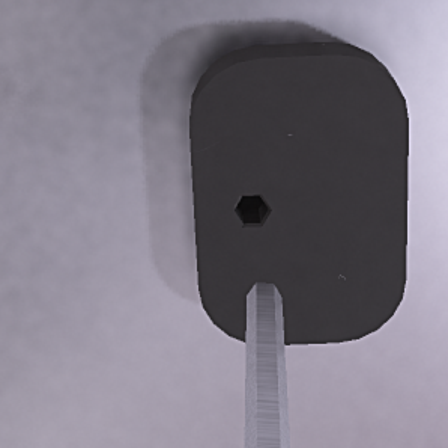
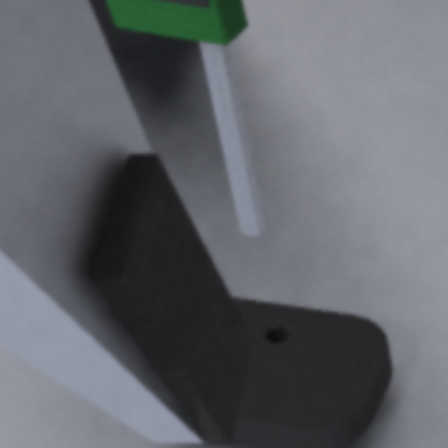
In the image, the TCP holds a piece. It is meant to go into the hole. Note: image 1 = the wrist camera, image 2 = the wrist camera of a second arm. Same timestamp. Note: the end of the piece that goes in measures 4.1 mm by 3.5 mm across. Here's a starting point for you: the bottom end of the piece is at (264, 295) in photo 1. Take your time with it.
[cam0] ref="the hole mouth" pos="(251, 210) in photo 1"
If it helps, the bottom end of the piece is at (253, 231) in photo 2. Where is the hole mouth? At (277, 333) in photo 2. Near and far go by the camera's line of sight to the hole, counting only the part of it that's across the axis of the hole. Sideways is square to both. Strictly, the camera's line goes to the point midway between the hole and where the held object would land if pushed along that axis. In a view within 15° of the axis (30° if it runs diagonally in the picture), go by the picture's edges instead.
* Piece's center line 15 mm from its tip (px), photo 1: (265, 368)
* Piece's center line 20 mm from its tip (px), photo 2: (231, 126)
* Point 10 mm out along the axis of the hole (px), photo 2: (267, 294)
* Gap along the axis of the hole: 24.8 mm
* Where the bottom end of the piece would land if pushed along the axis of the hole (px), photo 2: (281, 334)
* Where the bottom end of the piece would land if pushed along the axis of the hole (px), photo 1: (252, 205)
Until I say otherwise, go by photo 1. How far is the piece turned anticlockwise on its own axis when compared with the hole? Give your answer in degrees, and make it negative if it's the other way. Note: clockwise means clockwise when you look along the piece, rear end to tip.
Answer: -4.8
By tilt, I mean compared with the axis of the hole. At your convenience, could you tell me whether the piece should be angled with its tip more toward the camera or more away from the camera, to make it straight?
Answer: Toward
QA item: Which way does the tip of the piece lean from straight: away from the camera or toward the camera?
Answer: The tip leans 1.6° away from the camera.
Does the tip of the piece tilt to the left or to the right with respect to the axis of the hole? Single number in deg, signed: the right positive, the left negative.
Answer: +3.1
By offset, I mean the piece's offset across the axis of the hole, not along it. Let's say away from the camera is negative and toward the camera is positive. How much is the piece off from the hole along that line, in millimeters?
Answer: +0.7 mm
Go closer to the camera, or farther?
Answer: Farther.
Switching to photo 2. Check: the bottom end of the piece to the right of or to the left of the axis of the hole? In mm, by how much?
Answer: 0.6 mm right
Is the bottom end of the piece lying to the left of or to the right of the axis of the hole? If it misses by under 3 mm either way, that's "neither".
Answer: neither
